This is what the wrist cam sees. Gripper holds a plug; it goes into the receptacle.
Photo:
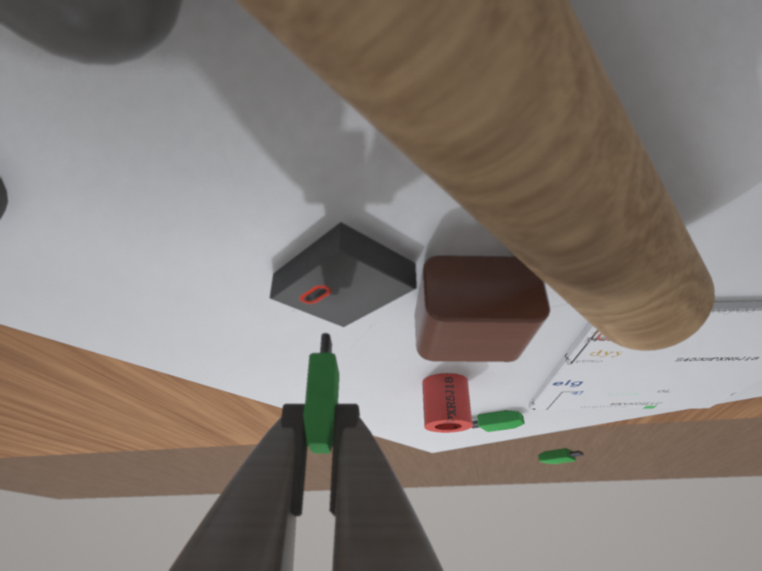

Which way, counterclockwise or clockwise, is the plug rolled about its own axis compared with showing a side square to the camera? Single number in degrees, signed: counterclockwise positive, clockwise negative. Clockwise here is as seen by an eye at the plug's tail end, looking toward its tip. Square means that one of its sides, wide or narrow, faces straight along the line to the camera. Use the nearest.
7.4
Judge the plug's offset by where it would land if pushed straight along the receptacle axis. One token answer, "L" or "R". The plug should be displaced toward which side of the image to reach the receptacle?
L
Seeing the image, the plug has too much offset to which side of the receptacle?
The right
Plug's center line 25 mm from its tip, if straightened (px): [320, 433]
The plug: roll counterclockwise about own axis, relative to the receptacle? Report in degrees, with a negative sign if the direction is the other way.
42.6
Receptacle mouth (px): [315, 294]
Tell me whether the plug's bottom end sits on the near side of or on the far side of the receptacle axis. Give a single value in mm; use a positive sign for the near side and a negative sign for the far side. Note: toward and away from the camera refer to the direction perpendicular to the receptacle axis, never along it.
-5.5
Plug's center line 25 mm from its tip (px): [320, 433]
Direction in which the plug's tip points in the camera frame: [0.00, -0.85, 0.53]
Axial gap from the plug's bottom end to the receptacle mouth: 10.3 mm
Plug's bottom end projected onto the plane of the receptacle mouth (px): [329, 305]
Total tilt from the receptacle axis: 0.0°
